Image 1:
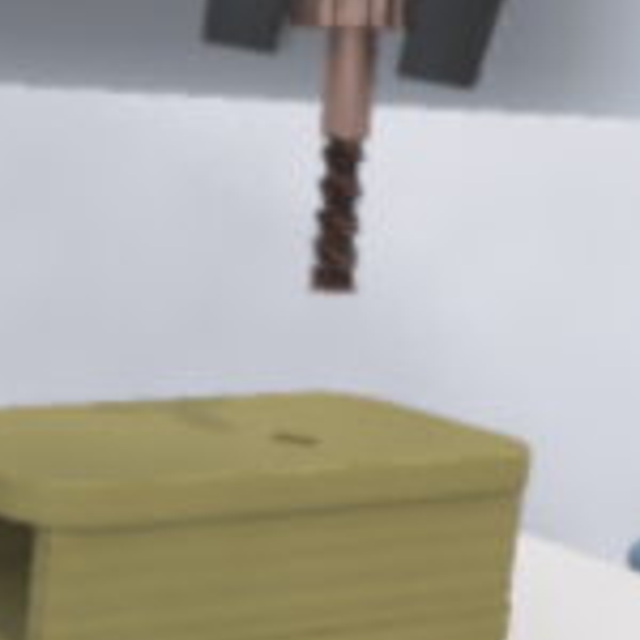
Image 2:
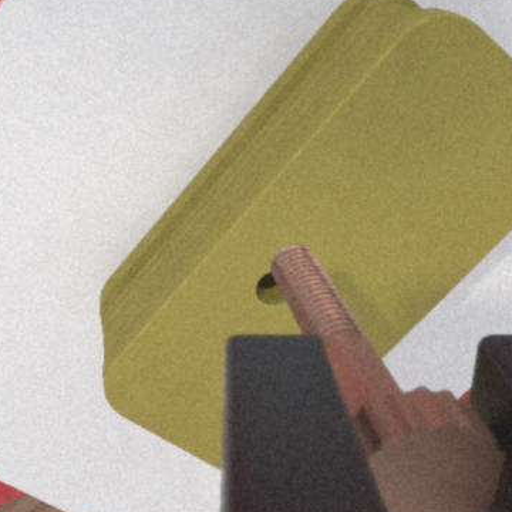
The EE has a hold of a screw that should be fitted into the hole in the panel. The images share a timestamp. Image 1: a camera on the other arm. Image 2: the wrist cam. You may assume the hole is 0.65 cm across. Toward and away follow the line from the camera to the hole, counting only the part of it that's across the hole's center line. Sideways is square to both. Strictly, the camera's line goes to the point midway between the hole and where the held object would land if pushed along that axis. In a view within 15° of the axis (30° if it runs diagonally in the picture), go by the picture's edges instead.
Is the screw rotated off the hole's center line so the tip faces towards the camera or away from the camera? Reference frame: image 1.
Towards
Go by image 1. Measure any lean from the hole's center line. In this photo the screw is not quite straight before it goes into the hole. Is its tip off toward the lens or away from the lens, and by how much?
Toward the lens, 2°
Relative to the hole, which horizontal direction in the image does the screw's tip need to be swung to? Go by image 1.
Left
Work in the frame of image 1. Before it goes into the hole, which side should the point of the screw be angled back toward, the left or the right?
It should be angled back toward the left.
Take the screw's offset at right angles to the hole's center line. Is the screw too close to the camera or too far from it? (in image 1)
Too close
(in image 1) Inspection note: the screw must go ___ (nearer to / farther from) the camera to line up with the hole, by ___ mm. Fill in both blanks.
Farther from, 17.5 mm
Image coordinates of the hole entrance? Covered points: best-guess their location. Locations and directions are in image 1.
(294, 439)
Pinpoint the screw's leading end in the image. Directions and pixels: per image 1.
(331, 292)
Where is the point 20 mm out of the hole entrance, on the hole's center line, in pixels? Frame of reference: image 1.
(311, 288)
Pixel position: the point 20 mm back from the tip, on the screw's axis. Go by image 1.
(345, 125)
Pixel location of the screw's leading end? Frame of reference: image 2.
(292, 263)
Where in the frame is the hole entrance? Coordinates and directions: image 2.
(275, 287)
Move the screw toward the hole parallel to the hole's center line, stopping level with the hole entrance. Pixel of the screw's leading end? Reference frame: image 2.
(253, 193)
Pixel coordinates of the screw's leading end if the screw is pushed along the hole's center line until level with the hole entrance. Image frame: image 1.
(311, 470)
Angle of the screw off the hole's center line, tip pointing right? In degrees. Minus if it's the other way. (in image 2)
-1
